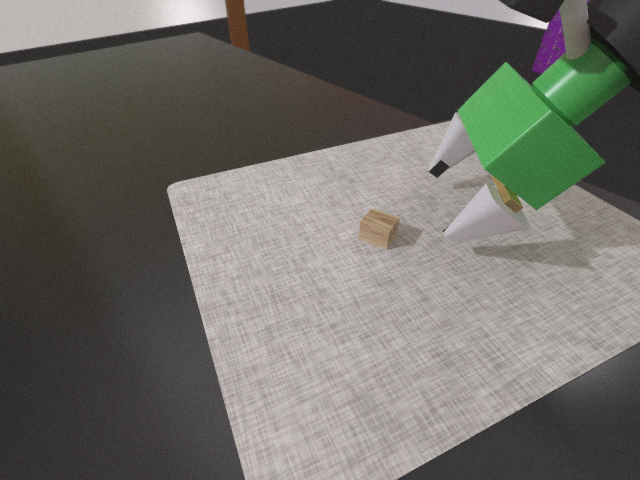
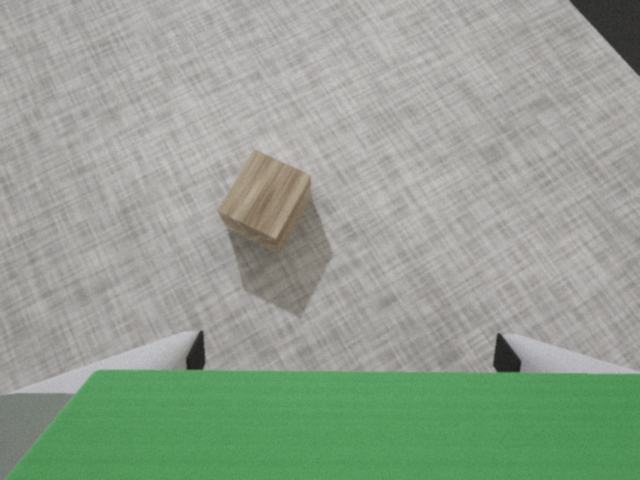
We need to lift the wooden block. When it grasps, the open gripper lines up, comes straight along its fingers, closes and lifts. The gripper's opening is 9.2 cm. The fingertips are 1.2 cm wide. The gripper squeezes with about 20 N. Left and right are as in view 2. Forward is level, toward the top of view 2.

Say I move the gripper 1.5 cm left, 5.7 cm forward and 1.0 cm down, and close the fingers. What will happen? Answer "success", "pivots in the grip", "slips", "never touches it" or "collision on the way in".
success

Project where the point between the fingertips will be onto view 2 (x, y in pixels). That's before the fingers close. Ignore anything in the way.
(304, 194)

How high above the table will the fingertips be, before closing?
1.1 cm
